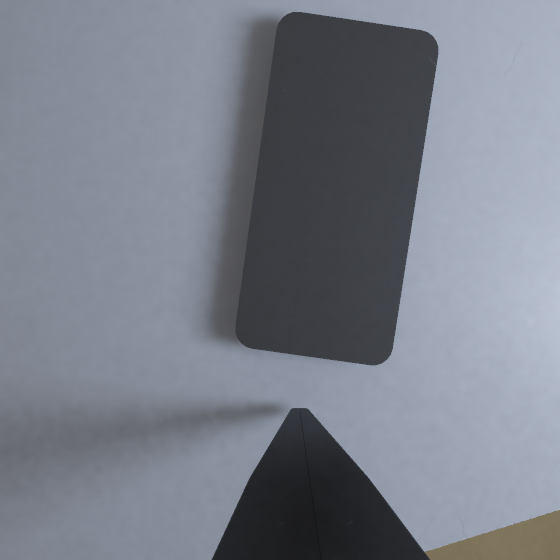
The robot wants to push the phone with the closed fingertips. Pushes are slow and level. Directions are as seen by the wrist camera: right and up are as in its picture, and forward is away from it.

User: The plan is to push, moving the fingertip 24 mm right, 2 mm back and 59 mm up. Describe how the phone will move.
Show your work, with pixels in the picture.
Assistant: The push goes from (299, 411) to (351, 284).
In the picture, it goes mostly up.
The center of mass is at (334, 193).
The push's line passes right of the center of mass.
Pushing up, right of the center of mass, turns it counterclockwise.
Answer: It slides, and turns counterclockwise by about 10° (seen from above).
